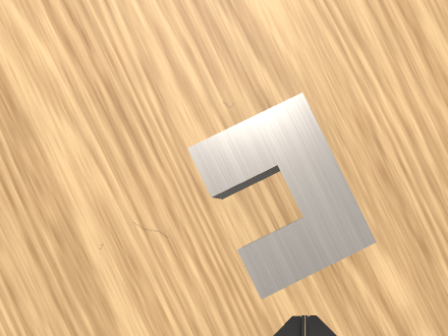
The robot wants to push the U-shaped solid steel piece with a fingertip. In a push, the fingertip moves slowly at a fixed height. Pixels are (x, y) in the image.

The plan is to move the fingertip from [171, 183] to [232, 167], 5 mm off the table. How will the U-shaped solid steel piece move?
It slides, and turns clockwise by about 15° (seen from above).
